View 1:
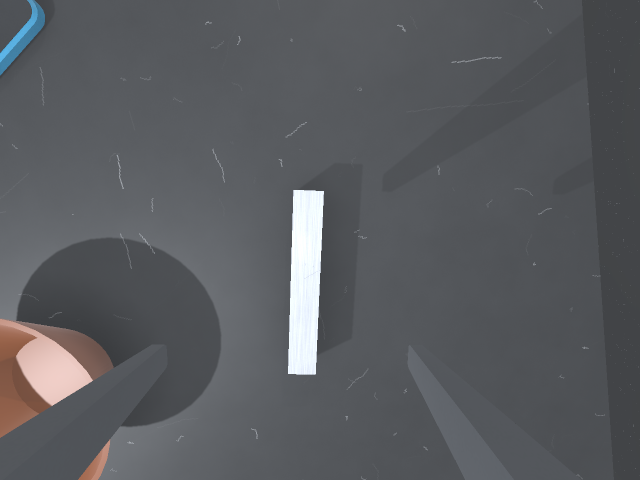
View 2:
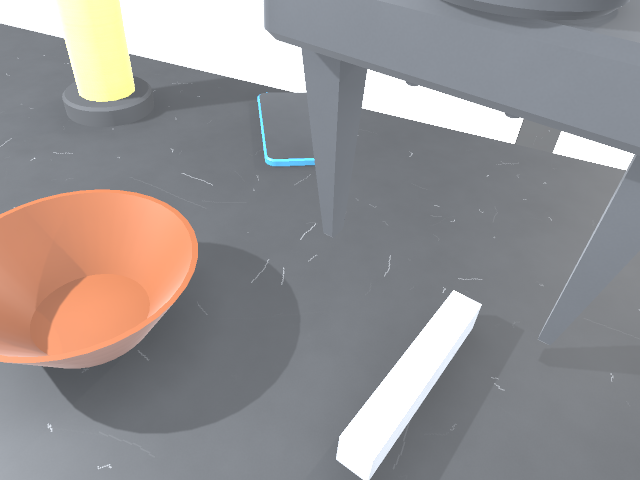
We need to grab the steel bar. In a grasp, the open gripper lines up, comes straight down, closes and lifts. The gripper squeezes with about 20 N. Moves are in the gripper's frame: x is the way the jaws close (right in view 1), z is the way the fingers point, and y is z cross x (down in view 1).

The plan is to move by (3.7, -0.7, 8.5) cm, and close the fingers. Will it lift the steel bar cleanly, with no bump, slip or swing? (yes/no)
yes
